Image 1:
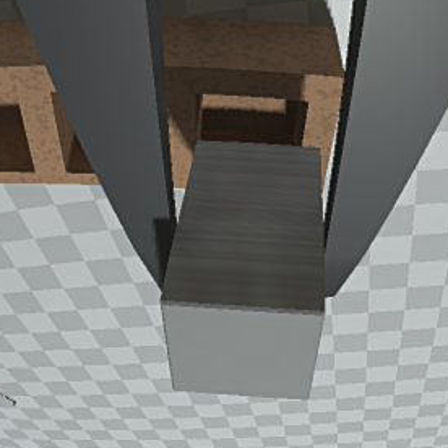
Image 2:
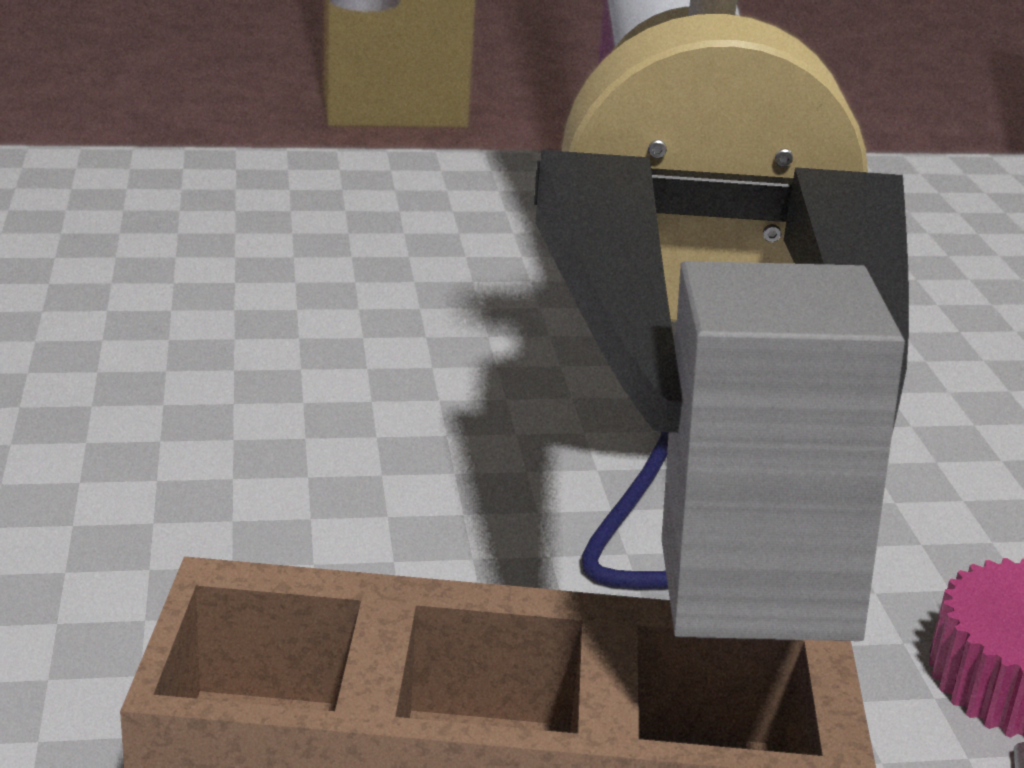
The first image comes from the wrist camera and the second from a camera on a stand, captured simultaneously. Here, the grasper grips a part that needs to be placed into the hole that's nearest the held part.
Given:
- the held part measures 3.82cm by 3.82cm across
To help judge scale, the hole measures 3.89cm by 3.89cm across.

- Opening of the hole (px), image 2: (725, 687)
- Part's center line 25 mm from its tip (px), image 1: (252, 241)
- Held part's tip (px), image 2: (757, 590)
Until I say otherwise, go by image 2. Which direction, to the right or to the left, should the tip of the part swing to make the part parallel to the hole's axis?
Left
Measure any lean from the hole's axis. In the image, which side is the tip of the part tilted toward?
Right
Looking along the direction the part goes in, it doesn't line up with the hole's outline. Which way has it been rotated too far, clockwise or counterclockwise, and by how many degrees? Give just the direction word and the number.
counterclockwise 2.5
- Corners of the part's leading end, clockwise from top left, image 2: (664, 543), (829, 547), (859, 641), (677, 636)
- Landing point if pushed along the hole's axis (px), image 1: (258, 140)
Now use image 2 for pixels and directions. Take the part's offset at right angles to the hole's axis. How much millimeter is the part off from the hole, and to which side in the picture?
3.1 mm to the right
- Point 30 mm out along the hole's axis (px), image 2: (744, 577)
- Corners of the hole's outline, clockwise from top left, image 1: (195, 94), (309, 101), (296, 183), (195, 177)
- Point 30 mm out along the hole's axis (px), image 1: (246, 197)
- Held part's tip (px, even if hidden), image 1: (257, 190)
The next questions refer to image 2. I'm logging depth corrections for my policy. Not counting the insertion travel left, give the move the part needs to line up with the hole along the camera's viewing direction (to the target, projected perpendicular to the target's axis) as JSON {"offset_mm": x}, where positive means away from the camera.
{"offset_mm": -1.0}
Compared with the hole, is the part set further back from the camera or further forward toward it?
Further back
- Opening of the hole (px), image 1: (249, 141)
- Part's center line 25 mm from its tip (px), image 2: (767, 487)
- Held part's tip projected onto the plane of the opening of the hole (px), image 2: (740, 687)
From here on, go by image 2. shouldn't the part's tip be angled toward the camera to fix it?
no
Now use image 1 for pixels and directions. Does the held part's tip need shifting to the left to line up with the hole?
Yes
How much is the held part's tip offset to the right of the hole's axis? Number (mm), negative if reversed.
3.3
